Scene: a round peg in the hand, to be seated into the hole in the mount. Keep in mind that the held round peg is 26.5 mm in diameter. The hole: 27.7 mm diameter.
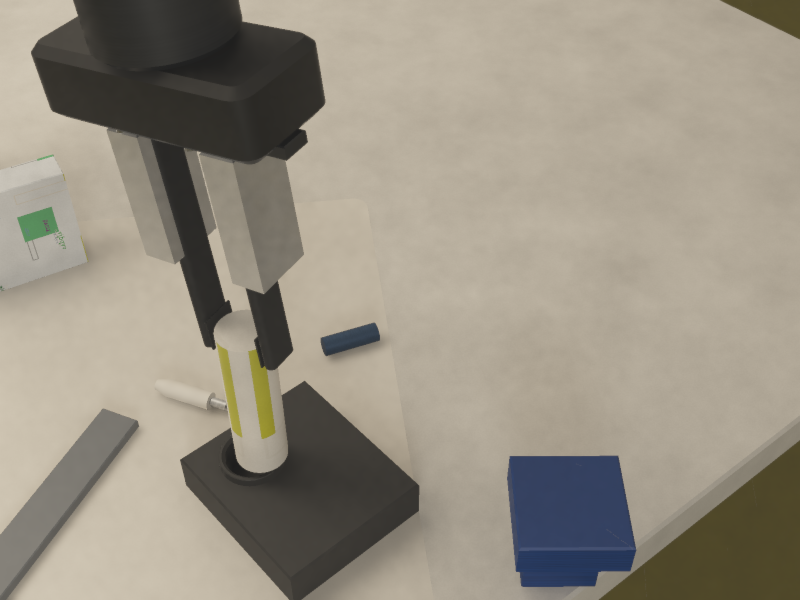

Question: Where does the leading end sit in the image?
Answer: (262,451)
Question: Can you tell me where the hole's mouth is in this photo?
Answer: (251,453)
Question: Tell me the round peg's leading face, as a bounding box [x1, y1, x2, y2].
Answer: [235, 431, 288, 472]
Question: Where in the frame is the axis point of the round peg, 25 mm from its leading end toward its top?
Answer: (257,420)
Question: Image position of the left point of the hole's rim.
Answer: (224,458)
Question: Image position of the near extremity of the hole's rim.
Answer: (254,474)
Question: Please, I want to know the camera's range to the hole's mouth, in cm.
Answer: 54.9 cm
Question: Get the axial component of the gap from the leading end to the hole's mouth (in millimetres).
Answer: 6
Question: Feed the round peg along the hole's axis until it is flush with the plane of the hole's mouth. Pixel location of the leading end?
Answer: (263,458)
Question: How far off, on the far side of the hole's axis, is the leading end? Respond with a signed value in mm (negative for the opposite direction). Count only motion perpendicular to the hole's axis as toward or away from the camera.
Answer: -5
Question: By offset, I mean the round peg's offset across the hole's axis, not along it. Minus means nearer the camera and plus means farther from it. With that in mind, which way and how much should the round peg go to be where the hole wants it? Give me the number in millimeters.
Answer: +5 mm
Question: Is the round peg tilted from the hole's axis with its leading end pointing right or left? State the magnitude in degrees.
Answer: 0°
